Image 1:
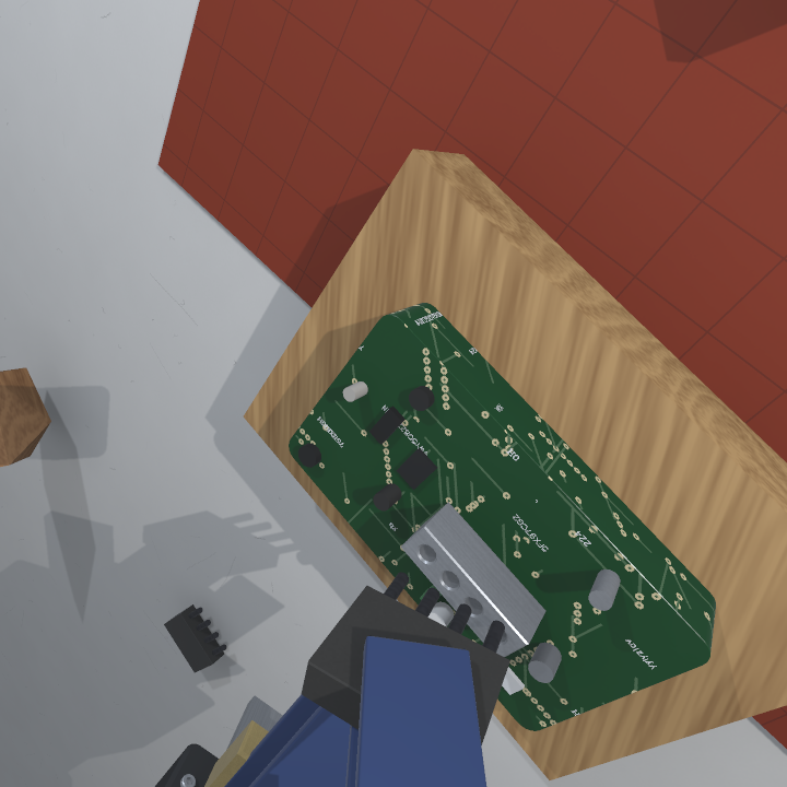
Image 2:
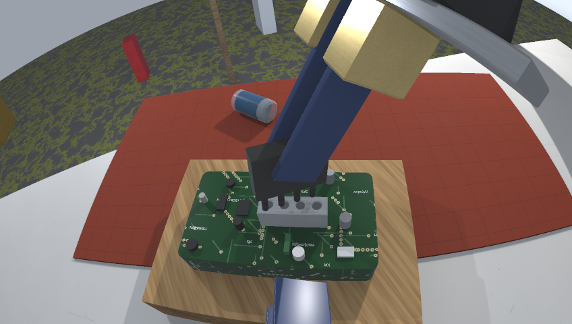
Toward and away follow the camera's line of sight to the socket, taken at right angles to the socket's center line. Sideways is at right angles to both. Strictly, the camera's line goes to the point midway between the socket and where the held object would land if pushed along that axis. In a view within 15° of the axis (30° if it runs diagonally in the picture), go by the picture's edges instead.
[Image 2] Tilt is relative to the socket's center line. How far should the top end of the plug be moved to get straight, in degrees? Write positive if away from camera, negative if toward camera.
-4°
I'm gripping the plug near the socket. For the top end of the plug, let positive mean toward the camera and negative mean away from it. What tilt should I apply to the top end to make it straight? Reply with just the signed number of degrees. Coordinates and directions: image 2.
4
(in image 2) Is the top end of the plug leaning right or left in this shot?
Right.
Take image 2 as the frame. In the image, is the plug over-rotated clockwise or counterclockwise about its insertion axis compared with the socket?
counterclockwise
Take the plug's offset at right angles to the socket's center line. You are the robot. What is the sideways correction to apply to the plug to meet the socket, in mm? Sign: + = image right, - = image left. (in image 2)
+1.1 mm
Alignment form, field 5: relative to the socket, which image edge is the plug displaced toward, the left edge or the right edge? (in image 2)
Left edge
